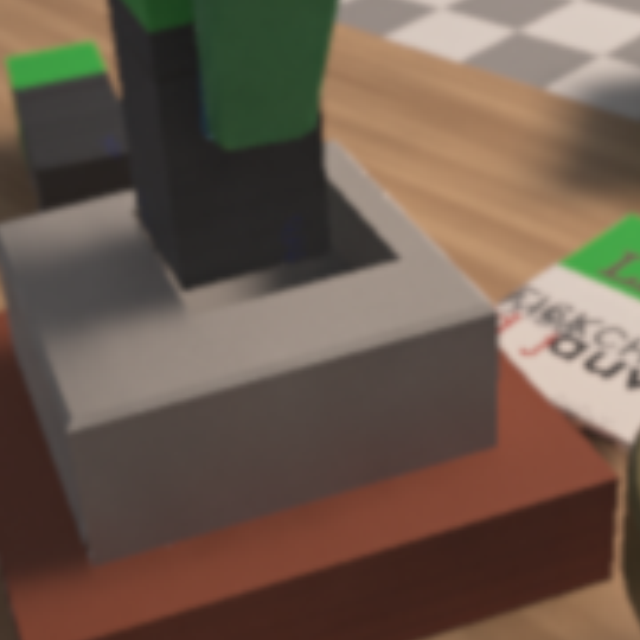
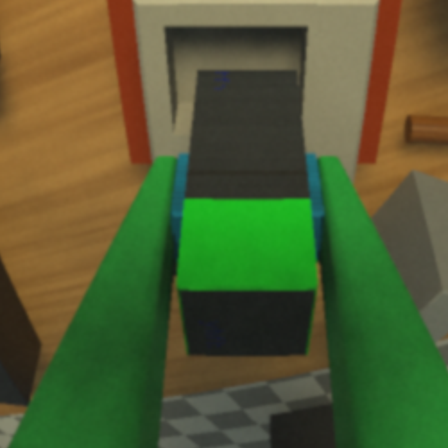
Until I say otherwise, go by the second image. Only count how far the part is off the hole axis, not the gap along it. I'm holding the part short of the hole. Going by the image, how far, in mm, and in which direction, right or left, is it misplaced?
2.2 mm, right
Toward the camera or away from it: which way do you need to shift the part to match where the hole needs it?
Toward
